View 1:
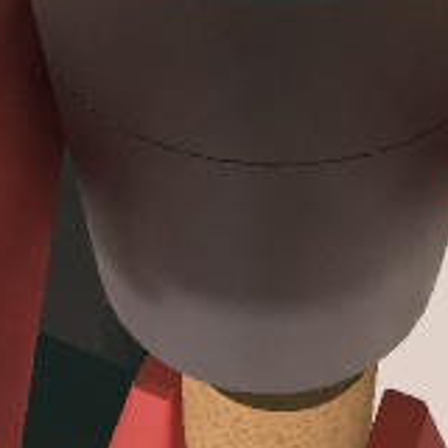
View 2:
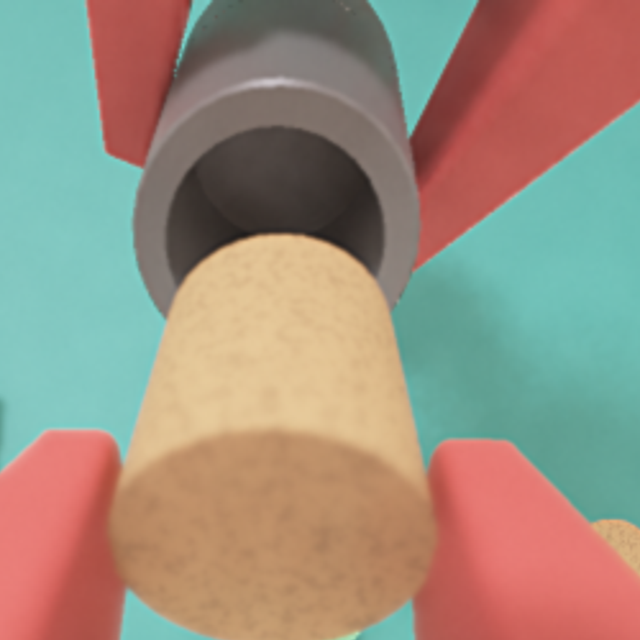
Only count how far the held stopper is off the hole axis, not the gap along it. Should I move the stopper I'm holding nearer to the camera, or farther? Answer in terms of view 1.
I should move it nearer.
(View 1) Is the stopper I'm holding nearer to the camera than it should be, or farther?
It's farther than it should be.
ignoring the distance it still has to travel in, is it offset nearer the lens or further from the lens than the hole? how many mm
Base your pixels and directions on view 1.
further from the lens, 1 mm
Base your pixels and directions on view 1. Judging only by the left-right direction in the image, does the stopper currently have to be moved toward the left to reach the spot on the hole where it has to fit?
Yes
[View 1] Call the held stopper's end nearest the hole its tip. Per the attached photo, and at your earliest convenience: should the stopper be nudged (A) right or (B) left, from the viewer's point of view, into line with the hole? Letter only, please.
B
